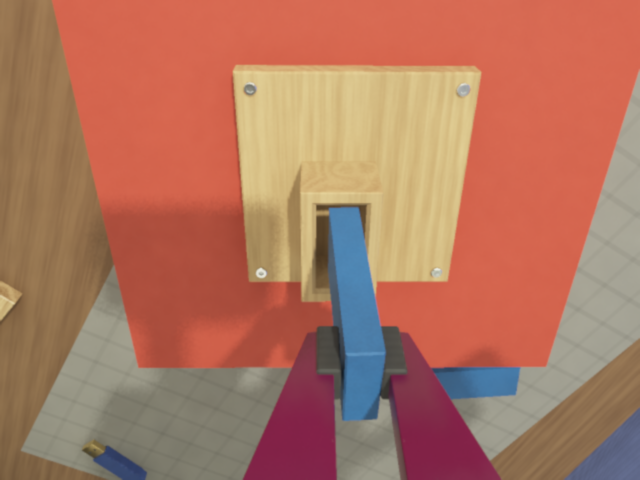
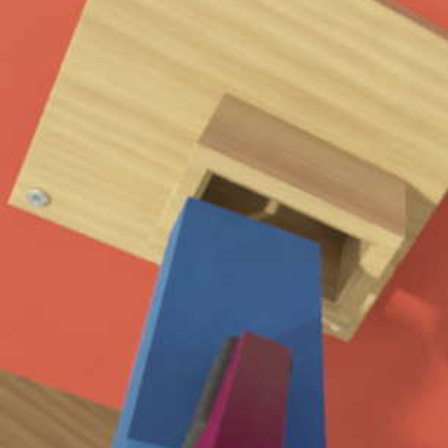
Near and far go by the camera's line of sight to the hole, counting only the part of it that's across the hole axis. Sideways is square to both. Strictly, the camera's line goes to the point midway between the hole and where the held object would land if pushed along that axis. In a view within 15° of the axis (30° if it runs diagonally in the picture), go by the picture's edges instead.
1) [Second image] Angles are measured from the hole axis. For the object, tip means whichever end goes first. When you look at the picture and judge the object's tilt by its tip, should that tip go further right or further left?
The tip should go further right.

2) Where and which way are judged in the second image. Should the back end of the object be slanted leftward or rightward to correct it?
It should be slanted leftward.

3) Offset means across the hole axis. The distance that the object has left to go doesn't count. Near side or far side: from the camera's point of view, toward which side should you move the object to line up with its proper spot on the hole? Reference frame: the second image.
Far side

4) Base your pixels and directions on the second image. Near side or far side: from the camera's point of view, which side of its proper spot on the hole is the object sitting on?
Near side

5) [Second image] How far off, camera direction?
1.5 mm too close to the camera.

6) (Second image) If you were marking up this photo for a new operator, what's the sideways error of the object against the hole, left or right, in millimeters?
Left, 5.8 mm

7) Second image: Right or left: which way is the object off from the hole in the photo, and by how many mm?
Left, 5.8 mm

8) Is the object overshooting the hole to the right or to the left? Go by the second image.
left
